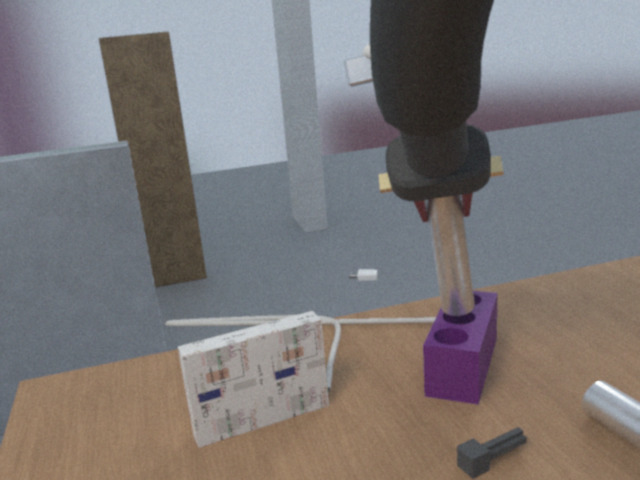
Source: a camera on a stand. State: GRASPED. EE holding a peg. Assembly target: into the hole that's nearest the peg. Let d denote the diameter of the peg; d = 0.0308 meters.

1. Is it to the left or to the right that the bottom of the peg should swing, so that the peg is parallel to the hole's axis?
left
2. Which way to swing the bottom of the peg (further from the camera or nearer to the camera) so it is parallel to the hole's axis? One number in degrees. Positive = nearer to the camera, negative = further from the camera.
9
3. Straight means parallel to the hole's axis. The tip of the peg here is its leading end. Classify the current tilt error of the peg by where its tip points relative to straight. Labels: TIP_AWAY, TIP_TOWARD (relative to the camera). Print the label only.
TIP_AWAY
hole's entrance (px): x=458, y=316
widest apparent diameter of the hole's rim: 33 px
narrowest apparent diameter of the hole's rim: 15 px
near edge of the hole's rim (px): x=458, y=324
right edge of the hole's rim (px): x=475, y=317
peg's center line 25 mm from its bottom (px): x=455, y=285
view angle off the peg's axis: 55°
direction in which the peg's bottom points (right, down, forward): [0.21, 0.86, 0.46]
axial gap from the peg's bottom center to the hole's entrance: 10.2 mm
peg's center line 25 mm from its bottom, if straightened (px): x=458, y=283
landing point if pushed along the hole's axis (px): x=458, y=317
